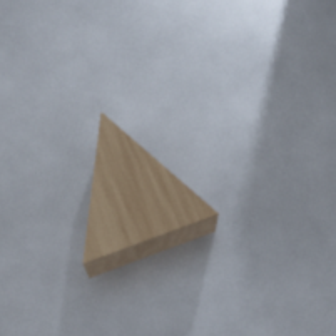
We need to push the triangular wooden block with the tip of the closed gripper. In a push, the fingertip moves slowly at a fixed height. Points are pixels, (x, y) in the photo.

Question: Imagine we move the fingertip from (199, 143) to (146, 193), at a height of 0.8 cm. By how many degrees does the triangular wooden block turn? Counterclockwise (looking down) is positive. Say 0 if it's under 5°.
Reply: 0
